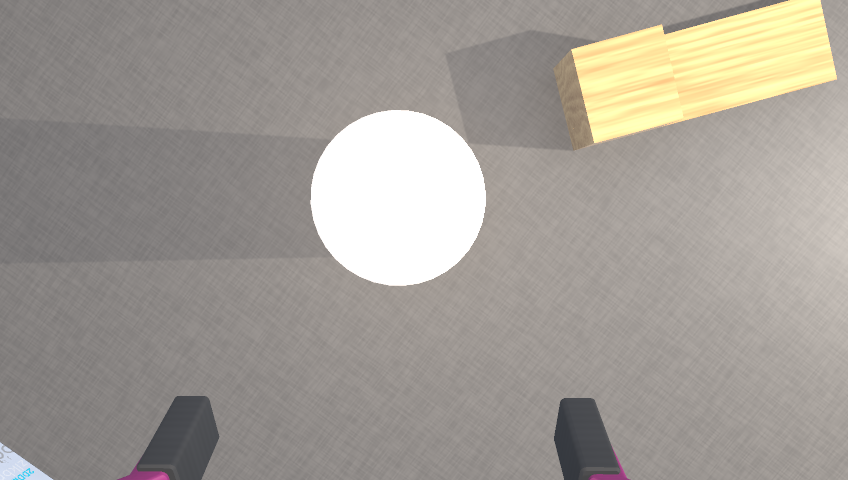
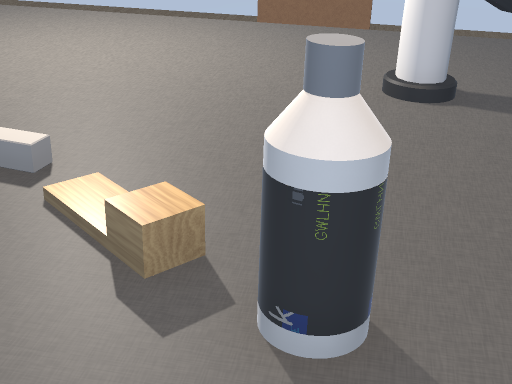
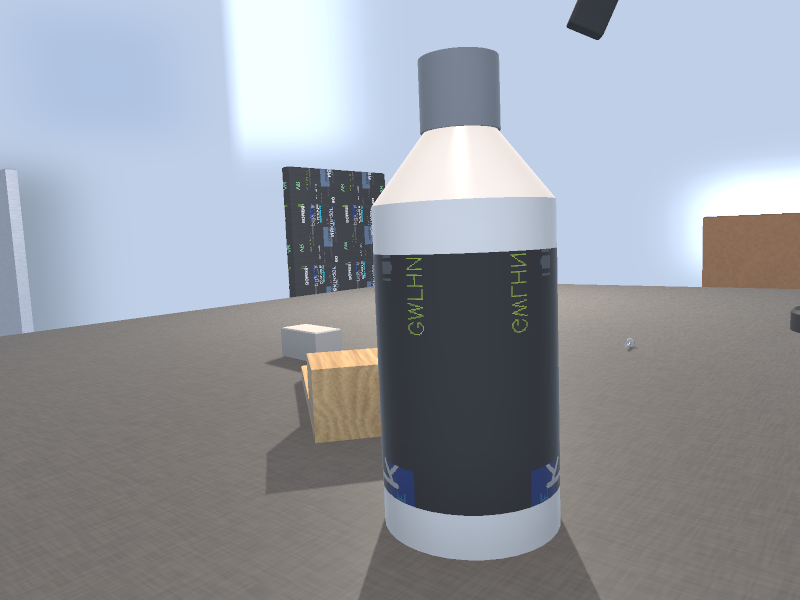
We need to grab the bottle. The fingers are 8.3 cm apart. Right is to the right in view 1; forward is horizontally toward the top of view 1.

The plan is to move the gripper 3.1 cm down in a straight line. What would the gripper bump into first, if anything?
Nothing
